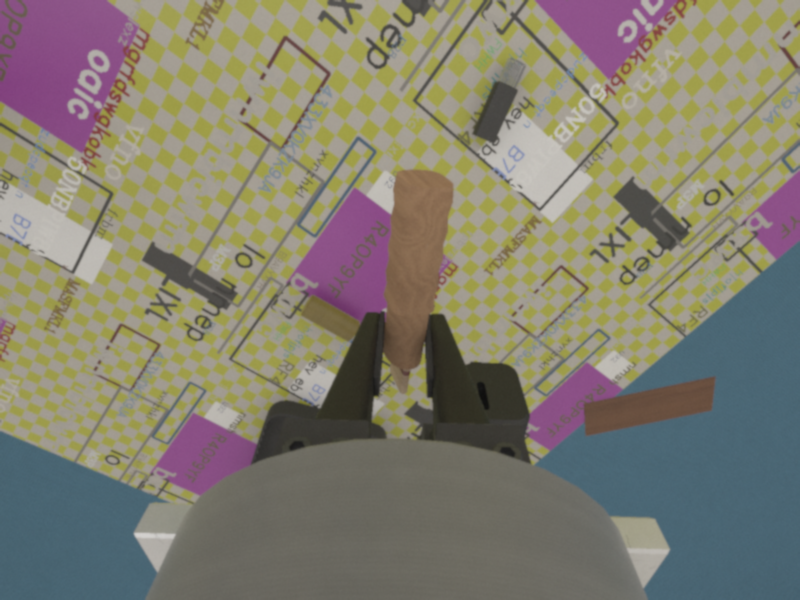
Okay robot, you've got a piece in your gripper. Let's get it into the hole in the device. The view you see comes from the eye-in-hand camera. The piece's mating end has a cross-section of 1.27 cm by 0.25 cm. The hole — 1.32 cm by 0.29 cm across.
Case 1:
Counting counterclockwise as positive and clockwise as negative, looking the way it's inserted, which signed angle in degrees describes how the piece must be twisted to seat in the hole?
-20.7°
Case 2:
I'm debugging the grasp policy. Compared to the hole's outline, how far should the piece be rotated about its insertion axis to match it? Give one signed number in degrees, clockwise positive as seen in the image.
20.7°
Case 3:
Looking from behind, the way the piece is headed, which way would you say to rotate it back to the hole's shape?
Clockwise.
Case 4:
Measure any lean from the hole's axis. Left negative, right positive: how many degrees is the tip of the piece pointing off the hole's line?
-4.8°
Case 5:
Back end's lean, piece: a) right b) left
a
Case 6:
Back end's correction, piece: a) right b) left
b
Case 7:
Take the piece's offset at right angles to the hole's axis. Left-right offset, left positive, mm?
28.8 mm
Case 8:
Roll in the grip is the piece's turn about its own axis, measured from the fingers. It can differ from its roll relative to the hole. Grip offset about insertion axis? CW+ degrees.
-20.8°
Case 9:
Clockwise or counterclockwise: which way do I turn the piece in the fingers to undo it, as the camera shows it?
clockwise
